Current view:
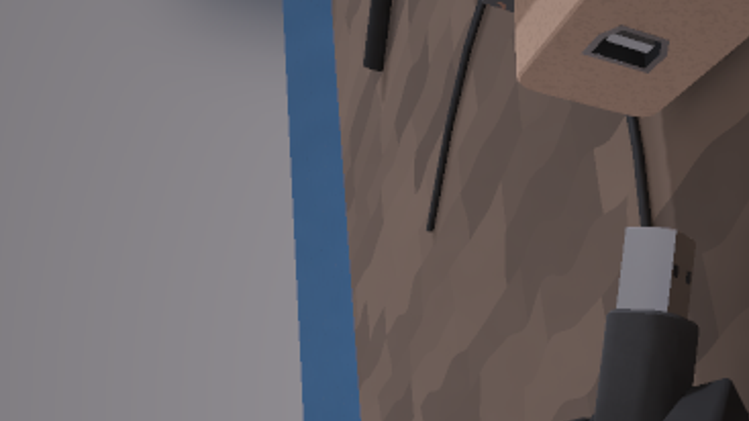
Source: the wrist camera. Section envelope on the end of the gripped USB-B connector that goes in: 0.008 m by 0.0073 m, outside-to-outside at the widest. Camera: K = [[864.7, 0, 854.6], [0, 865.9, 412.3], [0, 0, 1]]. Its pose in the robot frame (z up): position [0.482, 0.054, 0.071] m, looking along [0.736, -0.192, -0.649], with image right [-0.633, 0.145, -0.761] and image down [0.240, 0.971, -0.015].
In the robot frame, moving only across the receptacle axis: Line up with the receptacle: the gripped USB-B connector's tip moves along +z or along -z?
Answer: +z
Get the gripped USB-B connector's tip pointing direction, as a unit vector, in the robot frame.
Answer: [-0.23, -0.97, -0.12]
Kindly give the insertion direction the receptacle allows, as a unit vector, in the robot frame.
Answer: [-0.11, -0.99, 0.00]
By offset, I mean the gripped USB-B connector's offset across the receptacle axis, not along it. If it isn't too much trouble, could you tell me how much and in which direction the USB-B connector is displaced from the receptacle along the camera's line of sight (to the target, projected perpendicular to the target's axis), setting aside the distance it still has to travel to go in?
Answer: 1.0 mm away from the camera
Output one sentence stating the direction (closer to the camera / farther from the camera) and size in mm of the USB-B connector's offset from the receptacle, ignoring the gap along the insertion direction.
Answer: The USB-B connector is 1.0 mm farther from the camera.
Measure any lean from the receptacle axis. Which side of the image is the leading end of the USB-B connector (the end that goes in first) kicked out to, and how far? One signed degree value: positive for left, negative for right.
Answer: -9°
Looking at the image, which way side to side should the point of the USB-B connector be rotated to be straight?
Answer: Left
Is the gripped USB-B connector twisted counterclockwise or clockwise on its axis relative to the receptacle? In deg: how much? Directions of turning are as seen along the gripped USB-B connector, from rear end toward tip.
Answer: 32° clockwise
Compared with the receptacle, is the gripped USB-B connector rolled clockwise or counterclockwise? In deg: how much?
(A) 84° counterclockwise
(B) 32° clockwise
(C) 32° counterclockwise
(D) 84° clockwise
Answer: B
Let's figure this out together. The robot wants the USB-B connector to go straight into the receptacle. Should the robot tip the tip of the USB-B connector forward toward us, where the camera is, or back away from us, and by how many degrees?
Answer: Back away from us, 3 degrees.
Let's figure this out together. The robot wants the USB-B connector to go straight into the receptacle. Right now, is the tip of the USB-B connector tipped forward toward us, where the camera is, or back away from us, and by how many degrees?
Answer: Forward toward us, 3 degrees.
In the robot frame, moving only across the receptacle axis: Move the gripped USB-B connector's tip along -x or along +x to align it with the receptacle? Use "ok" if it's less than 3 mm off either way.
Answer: ok
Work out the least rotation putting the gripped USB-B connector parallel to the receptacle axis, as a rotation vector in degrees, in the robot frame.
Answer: [-7, 1, 7]
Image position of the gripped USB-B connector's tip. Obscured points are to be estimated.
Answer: (664, 235)
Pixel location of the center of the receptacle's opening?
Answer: (630, 48)
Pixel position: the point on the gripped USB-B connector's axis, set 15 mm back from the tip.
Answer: (651, 338)
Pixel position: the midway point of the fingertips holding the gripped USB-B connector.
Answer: (650, 417)
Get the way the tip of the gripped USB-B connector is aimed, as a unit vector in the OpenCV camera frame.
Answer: [0.09, -0.99, 0.09]
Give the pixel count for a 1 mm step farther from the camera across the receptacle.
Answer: 3.7
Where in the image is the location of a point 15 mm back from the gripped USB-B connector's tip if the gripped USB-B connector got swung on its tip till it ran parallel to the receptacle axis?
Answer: (669, 338)
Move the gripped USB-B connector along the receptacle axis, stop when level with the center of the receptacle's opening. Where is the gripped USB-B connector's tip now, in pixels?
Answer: (654, 53)
